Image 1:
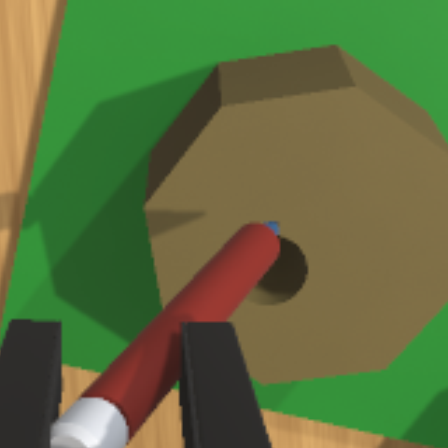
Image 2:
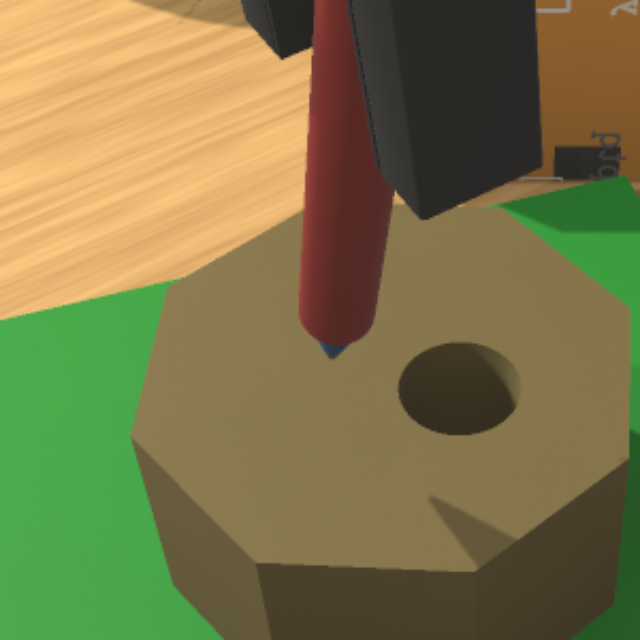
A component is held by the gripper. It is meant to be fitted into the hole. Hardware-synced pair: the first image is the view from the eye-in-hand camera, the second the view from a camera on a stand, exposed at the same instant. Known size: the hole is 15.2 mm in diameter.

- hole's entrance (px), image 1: [268, 270]
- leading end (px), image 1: [276, 222]
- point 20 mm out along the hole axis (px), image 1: [275, 317]
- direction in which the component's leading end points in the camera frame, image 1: [0.38, -0.31, 0.87]
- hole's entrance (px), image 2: [460, 387]
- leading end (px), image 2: [332, 356]
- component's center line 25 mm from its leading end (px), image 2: [343, 253]
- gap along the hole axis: 15.6 mm
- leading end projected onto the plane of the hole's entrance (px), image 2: [342, 444]
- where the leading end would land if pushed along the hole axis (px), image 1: [271, 191]
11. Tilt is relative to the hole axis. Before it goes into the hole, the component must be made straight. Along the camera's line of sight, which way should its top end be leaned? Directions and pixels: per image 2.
Away from the camera
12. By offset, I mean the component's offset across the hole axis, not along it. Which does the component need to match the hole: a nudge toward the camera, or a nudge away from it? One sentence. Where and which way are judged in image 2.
It needs a nudge away from the camera.
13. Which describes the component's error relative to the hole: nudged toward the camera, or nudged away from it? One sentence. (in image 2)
It's nudged toward the camera.
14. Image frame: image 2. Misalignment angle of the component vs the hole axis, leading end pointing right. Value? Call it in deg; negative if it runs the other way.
-6.3
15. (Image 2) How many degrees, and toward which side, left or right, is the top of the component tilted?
6.3 degrees, right
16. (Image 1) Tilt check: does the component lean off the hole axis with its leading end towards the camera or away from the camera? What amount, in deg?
away, 6.4°
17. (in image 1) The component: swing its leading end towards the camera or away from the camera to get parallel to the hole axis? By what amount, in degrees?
towards, 6.4°
